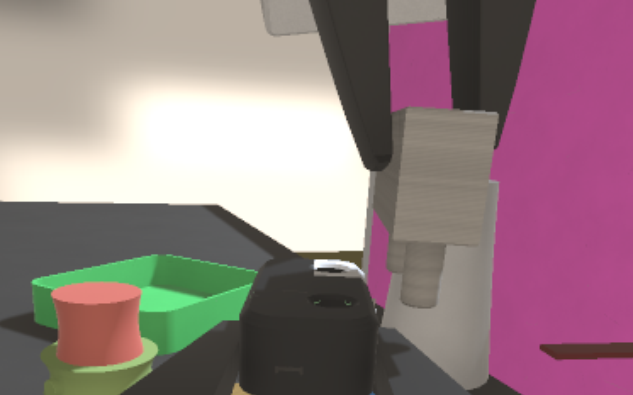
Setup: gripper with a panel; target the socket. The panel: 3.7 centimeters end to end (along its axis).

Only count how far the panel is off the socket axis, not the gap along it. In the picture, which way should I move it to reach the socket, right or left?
left
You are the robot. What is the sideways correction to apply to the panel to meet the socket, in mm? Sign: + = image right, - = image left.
-17.8 mm
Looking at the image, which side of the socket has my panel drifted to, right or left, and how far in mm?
Right, 17.8 mm
